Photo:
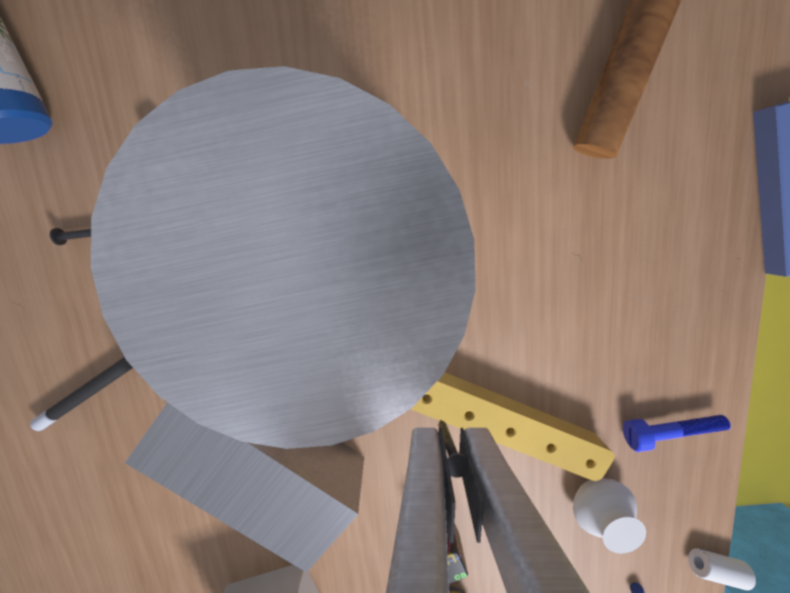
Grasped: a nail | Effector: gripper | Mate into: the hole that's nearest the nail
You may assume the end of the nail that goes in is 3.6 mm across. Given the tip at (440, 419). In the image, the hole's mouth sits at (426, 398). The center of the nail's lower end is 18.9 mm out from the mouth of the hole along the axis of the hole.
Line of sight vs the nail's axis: 24 degrees
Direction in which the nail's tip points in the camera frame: [-0.03, -0.07, 1.00]
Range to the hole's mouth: 18.6 cm
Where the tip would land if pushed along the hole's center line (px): (435, 398)
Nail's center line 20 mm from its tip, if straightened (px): (447, 448)

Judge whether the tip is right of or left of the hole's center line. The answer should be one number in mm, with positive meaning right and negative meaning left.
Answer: 4.0

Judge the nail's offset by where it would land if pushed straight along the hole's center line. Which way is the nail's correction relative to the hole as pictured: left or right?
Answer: Left

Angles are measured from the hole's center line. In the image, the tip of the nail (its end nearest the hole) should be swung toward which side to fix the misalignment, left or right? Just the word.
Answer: right

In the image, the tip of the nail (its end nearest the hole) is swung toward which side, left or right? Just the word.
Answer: left

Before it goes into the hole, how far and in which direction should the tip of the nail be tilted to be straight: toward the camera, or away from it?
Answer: 8° toward the camera
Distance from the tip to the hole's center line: 4.1 mm
